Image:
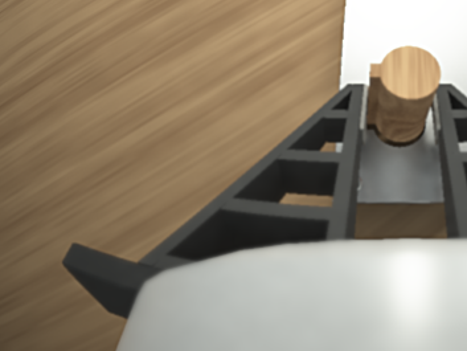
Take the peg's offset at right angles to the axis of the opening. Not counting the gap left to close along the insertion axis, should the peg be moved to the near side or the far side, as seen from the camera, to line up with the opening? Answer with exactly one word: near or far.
near

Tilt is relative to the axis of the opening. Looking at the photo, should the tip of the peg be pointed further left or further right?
It should be pointed further right.

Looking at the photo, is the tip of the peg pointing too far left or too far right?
It's pointing too far left.

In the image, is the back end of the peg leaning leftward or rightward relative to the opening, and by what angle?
Rightward, 2°

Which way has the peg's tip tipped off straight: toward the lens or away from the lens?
Toward the lens, by 2°.

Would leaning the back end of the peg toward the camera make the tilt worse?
No
